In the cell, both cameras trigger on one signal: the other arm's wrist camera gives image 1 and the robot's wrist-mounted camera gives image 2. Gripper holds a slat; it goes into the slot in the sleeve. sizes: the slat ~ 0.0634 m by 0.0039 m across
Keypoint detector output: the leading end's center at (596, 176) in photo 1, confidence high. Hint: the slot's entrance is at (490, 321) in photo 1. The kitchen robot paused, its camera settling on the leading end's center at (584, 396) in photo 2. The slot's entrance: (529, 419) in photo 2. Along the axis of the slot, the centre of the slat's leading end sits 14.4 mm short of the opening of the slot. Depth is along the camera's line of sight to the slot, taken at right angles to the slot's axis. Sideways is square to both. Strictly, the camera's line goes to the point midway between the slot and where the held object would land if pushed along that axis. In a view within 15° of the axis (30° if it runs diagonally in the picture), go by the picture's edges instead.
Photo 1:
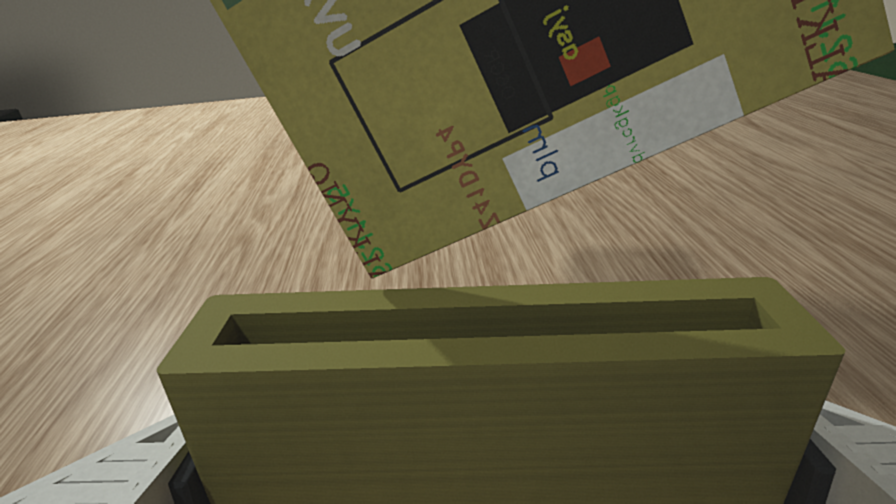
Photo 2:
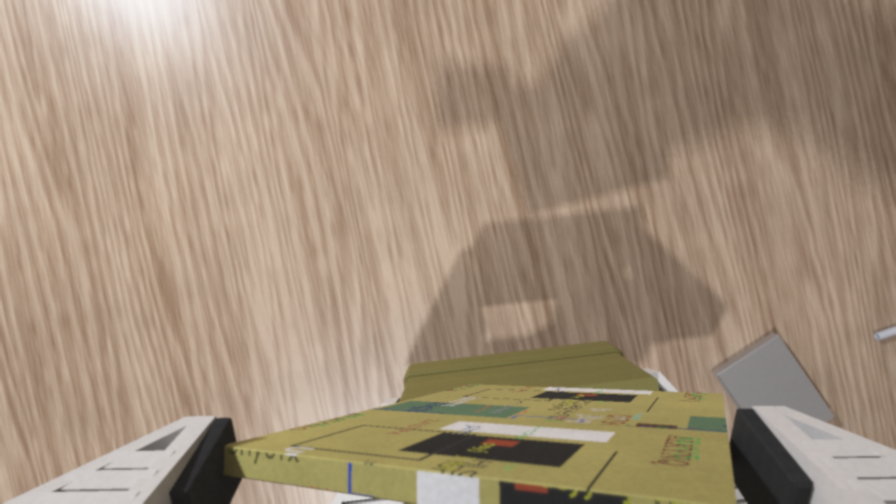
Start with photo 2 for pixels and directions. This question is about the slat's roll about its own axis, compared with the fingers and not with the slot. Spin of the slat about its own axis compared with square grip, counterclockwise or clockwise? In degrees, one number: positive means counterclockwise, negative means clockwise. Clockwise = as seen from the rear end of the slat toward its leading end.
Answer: 0

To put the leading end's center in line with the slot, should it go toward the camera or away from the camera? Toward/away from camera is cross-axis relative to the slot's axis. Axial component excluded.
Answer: away

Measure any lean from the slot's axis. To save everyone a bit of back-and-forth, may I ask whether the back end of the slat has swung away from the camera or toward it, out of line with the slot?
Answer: Toward

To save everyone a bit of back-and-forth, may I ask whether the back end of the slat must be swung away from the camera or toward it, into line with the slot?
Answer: Away

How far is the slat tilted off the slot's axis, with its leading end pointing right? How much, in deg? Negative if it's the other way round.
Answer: 17

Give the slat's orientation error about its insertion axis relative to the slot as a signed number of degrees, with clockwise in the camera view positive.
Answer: 4°

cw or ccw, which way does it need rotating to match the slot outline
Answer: ccw

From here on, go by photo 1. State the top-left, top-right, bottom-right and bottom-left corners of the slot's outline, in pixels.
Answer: (230, 314), (754, 297), (781, 328), (211, 345)

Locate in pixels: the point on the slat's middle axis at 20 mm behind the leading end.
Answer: (529, 16)

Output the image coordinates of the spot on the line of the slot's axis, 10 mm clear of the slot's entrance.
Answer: (489, 248)

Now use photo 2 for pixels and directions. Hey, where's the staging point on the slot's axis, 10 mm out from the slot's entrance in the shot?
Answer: (534, 431)

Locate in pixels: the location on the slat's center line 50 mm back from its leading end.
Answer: (522, 430)

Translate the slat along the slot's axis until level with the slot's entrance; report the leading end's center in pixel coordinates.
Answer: (572, 382)

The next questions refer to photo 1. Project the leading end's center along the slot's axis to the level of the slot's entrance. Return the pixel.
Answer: (586, 277)

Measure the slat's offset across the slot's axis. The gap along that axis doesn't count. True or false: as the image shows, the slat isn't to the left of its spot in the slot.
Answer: True

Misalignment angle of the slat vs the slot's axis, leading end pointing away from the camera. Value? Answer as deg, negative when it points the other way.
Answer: -7

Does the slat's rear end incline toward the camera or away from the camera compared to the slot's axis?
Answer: away

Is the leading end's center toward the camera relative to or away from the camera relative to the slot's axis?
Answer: away

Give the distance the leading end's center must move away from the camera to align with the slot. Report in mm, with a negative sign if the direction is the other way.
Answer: -11.3
